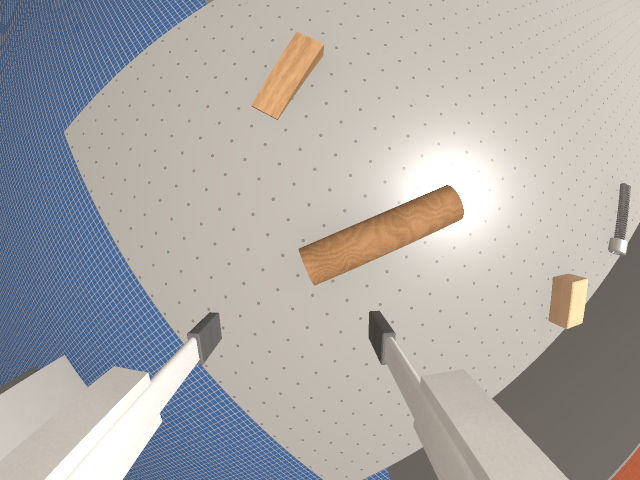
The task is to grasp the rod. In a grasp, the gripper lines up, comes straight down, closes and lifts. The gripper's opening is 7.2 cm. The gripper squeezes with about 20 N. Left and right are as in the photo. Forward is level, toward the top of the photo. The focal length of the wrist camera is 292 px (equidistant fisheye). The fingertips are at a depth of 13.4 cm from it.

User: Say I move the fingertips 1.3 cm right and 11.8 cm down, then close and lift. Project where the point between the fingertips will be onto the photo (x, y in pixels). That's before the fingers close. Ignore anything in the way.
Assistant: (316, 276)

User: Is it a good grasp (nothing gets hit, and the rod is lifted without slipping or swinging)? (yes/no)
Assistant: no
